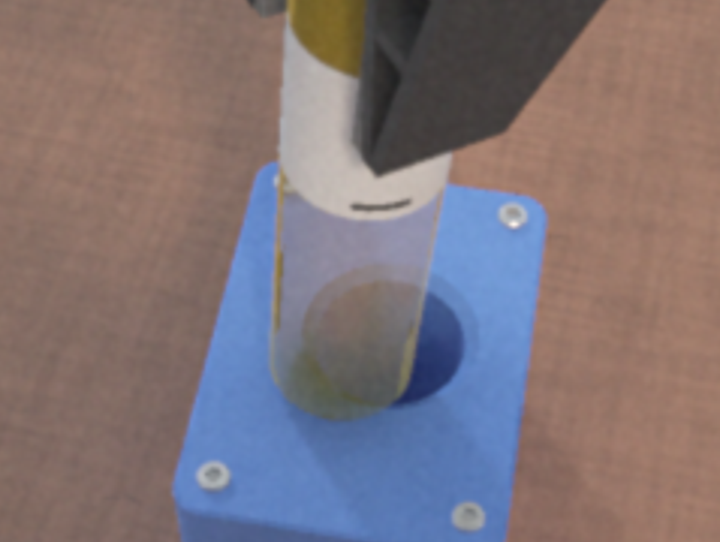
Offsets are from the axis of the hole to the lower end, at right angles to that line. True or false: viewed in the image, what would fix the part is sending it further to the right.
True
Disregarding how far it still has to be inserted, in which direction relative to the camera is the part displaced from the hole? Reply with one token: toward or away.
toward
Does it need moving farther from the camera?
Yes.
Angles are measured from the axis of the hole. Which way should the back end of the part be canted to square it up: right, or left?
It should be canted left.
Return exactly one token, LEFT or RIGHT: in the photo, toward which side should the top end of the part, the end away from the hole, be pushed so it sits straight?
LEFT
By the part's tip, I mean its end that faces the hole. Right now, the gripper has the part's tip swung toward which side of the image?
Left
